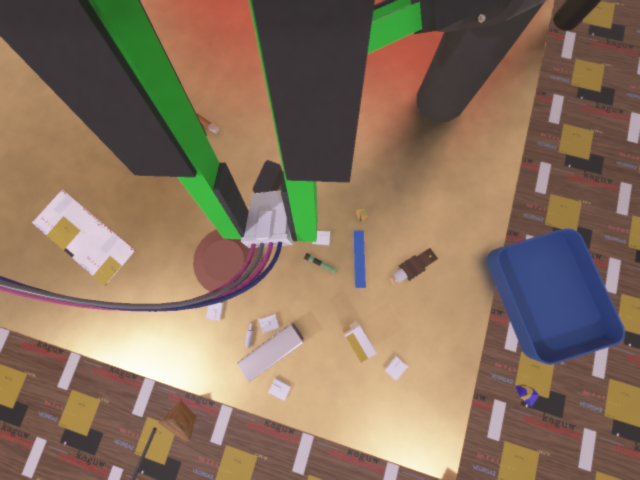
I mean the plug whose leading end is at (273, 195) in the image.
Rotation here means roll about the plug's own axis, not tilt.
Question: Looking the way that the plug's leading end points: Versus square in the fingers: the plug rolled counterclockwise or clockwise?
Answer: counterclockwise

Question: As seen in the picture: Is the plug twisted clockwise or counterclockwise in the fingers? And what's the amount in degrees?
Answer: counterclockwise, 15 deg
